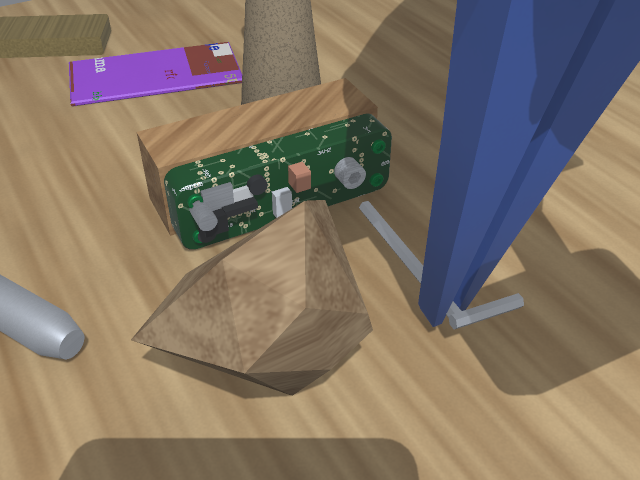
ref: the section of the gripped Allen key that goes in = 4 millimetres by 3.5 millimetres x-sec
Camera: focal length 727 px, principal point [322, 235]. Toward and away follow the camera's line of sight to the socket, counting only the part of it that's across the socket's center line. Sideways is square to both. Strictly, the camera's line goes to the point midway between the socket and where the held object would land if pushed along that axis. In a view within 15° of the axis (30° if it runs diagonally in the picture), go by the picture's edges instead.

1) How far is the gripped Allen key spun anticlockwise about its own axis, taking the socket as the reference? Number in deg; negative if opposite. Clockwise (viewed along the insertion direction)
-3
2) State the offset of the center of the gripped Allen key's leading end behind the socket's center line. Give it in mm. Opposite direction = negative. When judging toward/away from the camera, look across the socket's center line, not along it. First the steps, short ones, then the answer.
Tip at [364, 205], socket at [354, 178]
Gap along the axis ≈ 8.1 mm
Pushed straight in, it lands at [351, 191]
Its miss has a component of 7.6 px away from the viewer
Scale that way ≈ 2.24 px/mm
Offset = 7.6 / 2.24 = 3.4 mm
Answer: 3.4
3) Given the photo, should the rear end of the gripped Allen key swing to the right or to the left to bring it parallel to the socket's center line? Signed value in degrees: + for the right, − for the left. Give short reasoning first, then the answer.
Tip at [364, 205]
50 mm back along its center line: [454, 313]
If it were straight, that would be at [461, 313]
The difference has a component of 5.5 px to the left
At about 3.93 px/mm, that's 5.5 / 3.93 = 1.4 mm
Its rear end leans asin(1.4 / 50) = 2° that way, so its tip points to the right
Answer: 2
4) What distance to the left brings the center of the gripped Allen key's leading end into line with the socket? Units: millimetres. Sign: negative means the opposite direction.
-3.5
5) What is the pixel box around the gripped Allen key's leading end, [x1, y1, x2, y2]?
[358, 200, 370, 210]
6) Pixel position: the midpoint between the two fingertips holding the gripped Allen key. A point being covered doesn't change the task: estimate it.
[438, 313]
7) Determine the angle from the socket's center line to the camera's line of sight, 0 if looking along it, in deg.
46°
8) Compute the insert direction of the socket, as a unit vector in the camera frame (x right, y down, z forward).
[-0.46, -0.58, 0.67]
